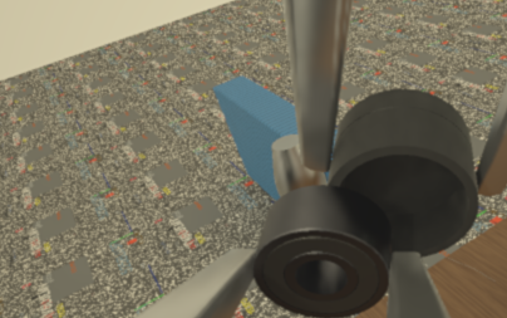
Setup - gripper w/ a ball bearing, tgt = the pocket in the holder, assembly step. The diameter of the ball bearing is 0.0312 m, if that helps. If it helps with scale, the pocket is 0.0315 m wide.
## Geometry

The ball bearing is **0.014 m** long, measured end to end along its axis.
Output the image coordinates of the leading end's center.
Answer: (328, 233)
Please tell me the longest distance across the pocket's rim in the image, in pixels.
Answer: 133
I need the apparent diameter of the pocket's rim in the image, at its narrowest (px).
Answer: 97
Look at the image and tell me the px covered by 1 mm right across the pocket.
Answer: 4.2
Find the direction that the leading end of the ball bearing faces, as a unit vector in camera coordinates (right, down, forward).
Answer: [0.01, -0.62, 0.78]
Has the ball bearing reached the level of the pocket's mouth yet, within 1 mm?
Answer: Yes
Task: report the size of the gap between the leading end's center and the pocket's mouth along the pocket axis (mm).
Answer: 0.1
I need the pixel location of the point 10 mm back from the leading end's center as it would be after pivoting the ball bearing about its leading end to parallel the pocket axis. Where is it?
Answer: (323, 264)
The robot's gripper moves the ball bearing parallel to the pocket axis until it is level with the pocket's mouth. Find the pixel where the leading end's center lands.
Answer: (328, 232)
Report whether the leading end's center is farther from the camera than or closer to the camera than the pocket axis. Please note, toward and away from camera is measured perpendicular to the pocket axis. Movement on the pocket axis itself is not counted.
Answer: Farther
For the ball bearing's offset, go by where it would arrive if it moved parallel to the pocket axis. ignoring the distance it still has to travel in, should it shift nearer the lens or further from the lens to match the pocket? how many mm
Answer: nearer the lens, 10.7 mm
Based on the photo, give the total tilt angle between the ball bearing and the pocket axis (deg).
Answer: 0
